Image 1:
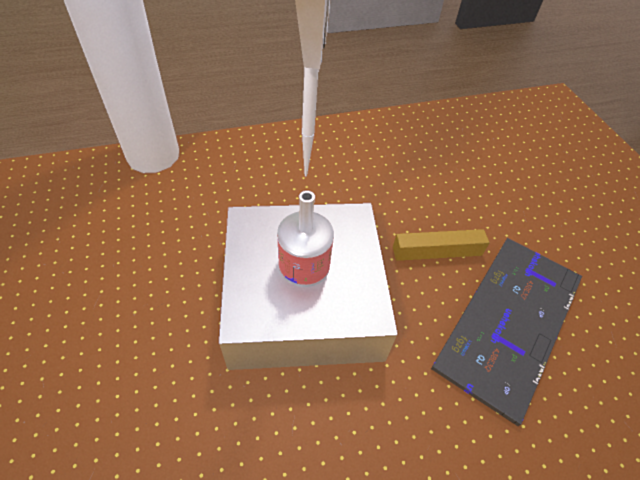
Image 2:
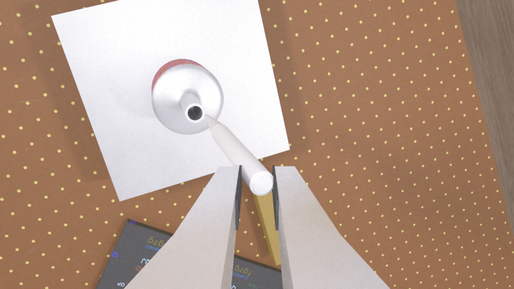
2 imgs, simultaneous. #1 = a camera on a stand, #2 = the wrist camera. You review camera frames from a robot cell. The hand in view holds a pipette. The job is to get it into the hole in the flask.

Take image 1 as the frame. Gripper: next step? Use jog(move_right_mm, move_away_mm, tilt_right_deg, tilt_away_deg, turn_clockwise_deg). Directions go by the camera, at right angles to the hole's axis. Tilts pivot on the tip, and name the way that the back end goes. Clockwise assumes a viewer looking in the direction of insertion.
jog(1.4, -4.4, -1, -2, 0)
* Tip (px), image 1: [305, 175]
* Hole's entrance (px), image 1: [307, 196]
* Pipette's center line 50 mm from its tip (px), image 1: [308, 117]
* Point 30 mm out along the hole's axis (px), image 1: [308, 167]
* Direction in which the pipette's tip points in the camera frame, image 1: [-0.05, 0.65, 0.76]
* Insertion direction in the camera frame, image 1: [-0.04, 0.62, 0.79]
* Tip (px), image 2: [206, 115]
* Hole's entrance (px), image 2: [195, 113]
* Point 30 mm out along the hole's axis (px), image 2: [201, 124]
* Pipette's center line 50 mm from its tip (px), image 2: [226, 139]
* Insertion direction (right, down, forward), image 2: [-0.24, -0.26, 0.93]
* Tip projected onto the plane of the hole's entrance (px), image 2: [202, 109]
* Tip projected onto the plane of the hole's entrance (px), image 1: [305, 192]
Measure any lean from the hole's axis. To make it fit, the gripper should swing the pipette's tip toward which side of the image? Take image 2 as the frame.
Right
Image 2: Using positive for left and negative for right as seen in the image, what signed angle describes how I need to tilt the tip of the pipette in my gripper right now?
-3°
